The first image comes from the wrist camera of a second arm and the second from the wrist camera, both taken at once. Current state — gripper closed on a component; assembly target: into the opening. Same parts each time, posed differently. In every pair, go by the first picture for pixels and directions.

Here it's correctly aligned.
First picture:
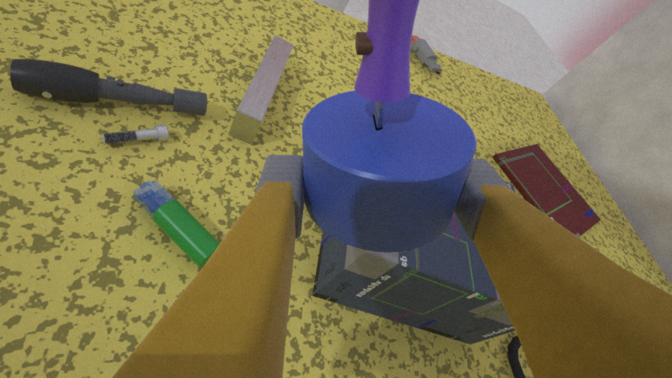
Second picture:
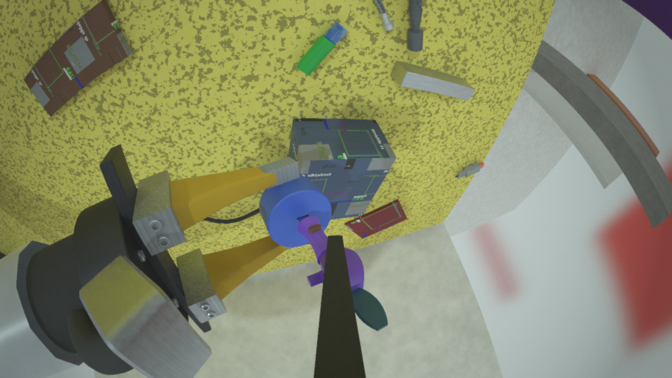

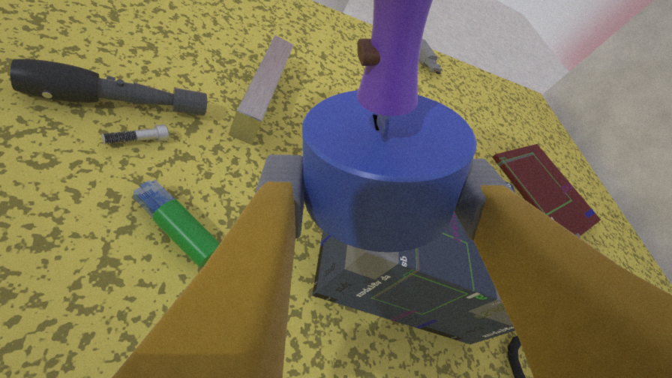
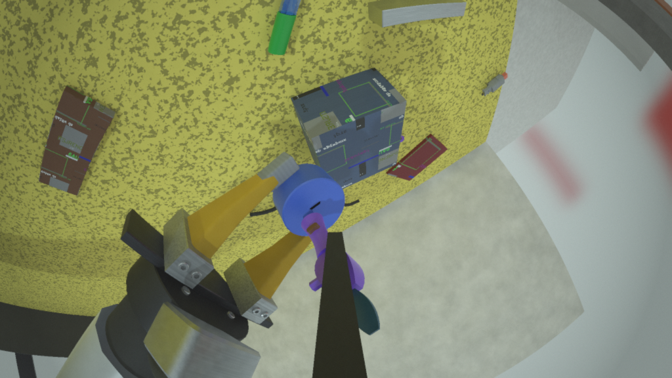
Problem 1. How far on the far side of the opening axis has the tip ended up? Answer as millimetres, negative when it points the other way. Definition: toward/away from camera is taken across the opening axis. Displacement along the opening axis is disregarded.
-5.4
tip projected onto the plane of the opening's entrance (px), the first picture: (381, 136)

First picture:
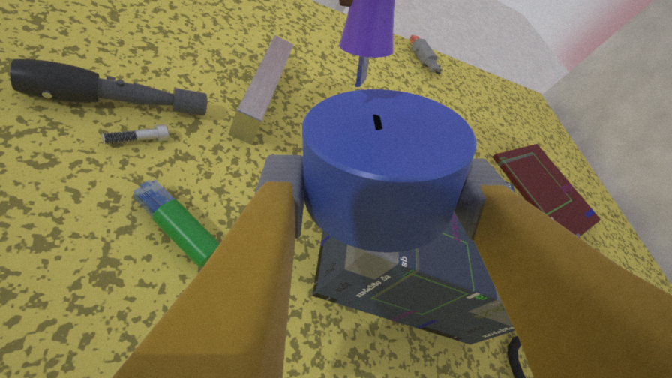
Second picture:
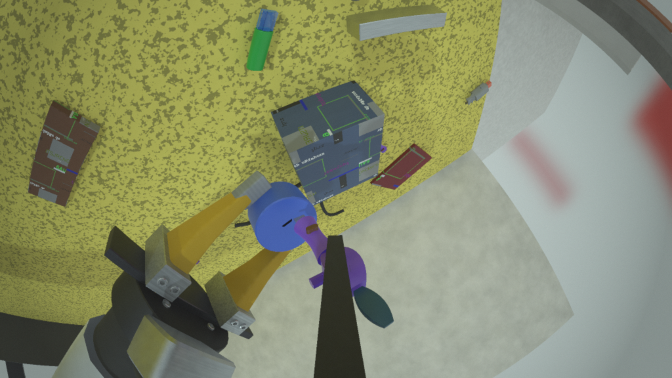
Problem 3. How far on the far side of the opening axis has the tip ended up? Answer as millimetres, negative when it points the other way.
+6.2
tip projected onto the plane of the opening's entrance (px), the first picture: (359, 106)
